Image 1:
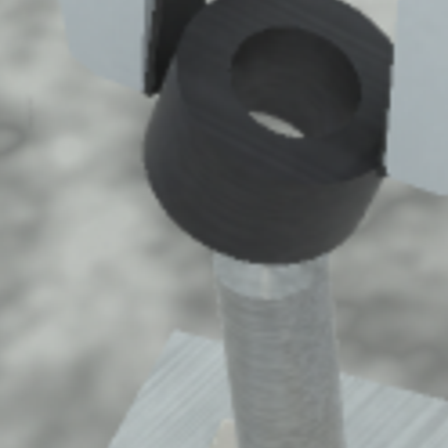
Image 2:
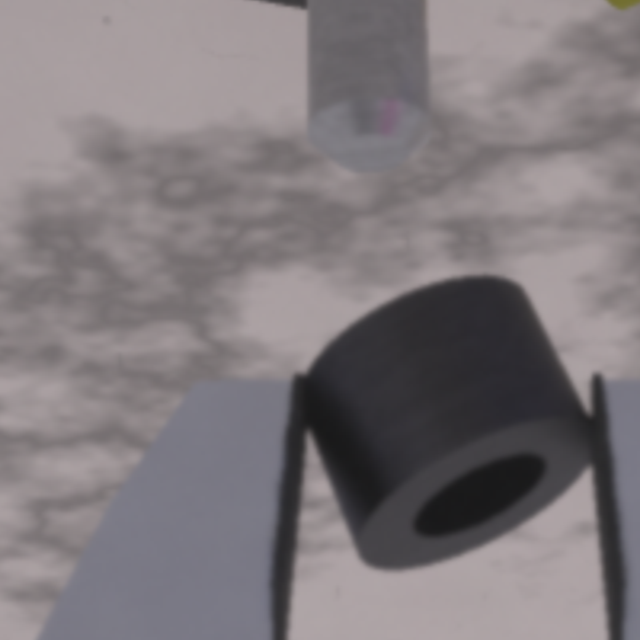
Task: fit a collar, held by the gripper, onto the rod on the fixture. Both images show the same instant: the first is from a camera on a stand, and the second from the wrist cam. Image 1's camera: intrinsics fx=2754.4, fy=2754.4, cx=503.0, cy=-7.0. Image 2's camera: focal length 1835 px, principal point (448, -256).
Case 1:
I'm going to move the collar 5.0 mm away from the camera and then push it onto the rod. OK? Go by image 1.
Not yet. Tilt the collar's back end 18 deg left and 12 deg away from the camera, pivoting on its leading end. Then make that move, and push it straight on.
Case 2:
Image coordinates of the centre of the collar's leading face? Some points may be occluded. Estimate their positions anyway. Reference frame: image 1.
(257, 166)
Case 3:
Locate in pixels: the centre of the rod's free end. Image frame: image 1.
(268, 238)
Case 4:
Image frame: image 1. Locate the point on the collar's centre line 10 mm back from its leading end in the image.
(290, 94)
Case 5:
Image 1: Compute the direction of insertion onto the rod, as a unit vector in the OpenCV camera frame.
[0.02, 0.73, 0.68]
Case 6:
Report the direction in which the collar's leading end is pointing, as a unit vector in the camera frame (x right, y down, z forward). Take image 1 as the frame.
[-0.31, 0.59, 0.74]
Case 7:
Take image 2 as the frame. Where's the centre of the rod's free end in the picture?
(370, 154)
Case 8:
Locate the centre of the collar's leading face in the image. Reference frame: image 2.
(414, 349)
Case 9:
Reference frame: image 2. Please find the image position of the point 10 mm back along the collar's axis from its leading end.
(469, 472)
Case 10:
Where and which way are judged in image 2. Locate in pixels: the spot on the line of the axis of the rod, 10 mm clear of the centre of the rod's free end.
(373, 274)
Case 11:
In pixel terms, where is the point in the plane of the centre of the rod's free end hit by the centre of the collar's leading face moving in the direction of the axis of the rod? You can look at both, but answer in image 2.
(407, 179)
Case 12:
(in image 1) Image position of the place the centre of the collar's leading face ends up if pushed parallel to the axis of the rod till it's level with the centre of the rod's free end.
(271, 283)
